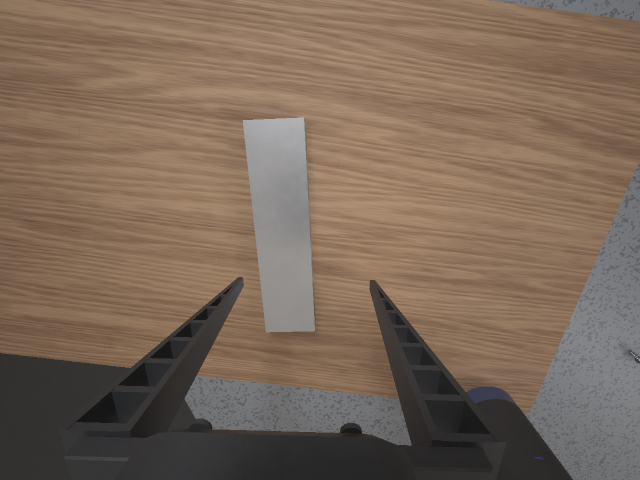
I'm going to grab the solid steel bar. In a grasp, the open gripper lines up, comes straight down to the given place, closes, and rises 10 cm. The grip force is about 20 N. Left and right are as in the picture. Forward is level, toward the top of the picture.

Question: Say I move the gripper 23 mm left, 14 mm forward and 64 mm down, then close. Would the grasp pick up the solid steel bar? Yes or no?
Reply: Yes
